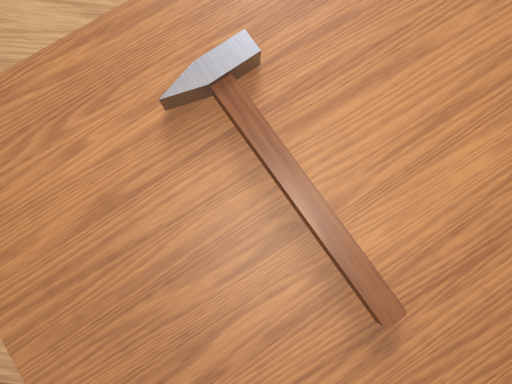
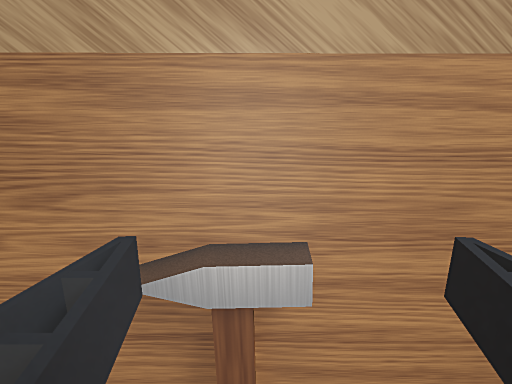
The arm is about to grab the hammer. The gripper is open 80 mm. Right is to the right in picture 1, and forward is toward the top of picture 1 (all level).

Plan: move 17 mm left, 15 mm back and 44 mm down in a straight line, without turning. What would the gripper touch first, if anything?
Nothing
